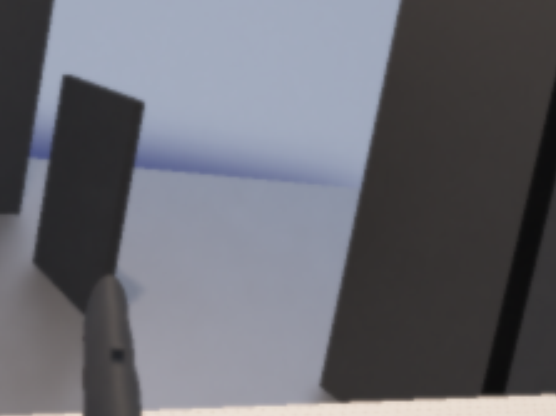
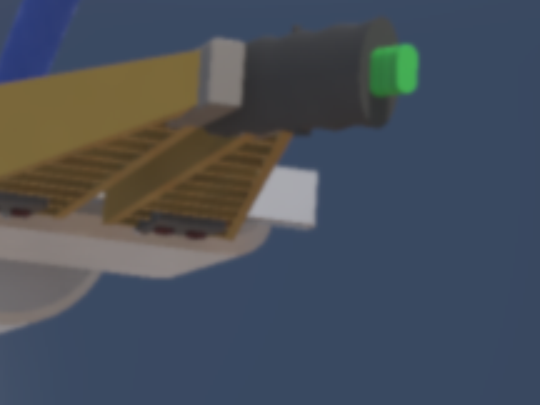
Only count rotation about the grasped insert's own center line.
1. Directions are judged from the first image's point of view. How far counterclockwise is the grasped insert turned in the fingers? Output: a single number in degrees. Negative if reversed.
-4.3
